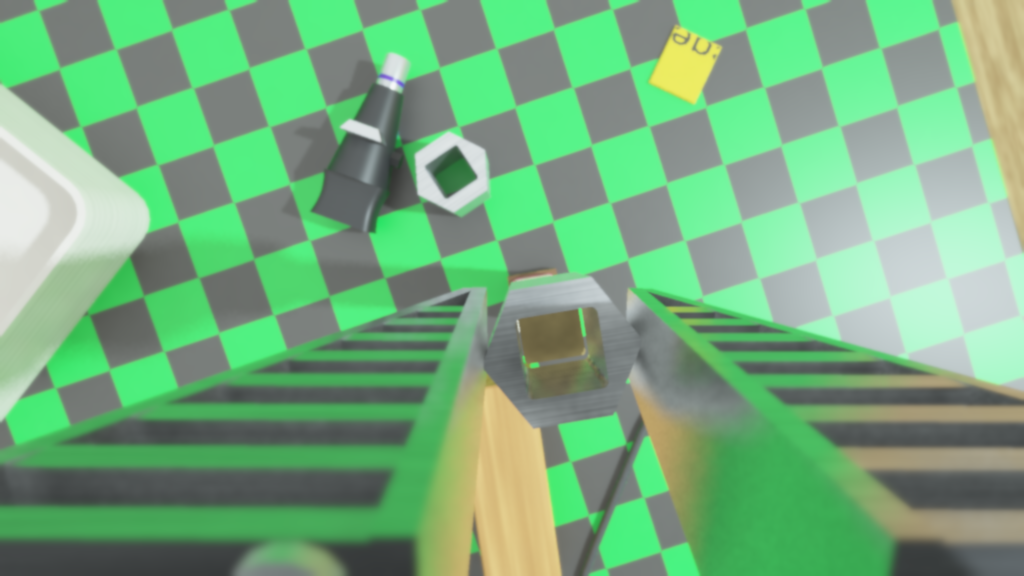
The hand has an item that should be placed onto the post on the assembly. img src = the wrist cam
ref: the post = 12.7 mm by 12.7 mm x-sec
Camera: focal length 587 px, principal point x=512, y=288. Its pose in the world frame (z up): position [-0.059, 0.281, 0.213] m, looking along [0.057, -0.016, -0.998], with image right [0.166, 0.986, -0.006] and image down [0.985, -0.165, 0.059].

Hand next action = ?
It's lined up and straight, so push it straight on.
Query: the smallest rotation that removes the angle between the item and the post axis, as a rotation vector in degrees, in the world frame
[0, 0, 0]
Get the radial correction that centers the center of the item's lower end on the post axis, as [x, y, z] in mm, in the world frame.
[0.0, 0.0, 0.0]
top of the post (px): x=550, y=329
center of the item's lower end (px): x=551, y=331
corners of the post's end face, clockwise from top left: x=515, y=304, x=576, y=294, x=586, y=354, x=525, y=364
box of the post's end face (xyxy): [515, 294, 586, 364]
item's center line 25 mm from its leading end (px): x=561, y=352
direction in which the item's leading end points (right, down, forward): [0.01, -0.06, 1.00]
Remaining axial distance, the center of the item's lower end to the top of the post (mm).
Can't tell exactly from nearly end-on: about 0 to 10 mm. A side view would settle it.
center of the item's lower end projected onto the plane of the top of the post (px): x=550, y=329
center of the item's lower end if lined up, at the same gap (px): x=551, y=331
